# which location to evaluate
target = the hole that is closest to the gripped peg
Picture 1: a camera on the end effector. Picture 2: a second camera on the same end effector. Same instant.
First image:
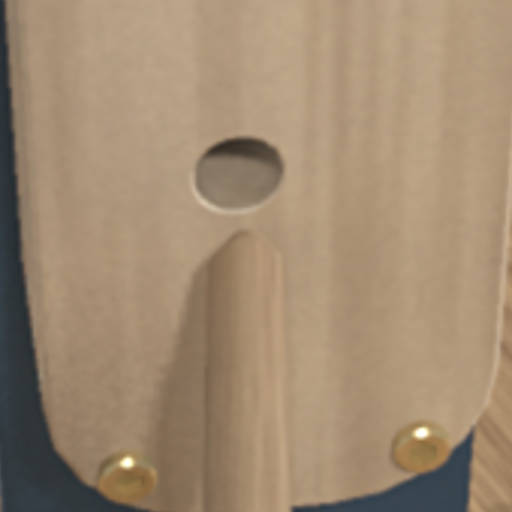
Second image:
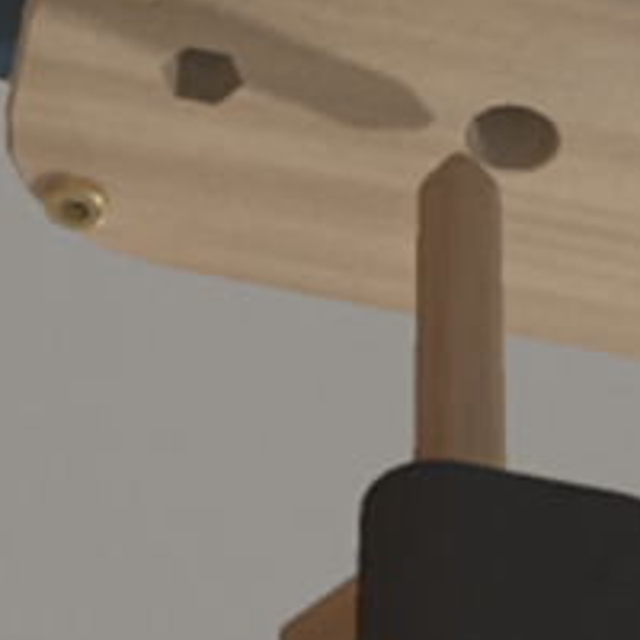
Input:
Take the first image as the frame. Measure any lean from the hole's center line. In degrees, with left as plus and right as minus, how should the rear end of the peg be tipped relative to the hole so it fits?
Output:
-8°

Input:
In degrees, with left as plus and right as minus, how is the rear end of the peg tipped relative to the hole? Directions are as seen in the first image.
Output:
+8°

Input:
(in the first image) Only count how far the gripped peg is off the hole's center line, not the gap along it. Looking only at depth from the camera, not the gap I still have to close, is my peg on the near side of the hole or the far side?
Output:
It's on the far side.

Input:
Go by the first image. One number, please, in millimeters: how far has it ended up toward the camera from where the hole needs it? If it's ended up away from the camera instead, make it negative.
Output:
-3.1 mm
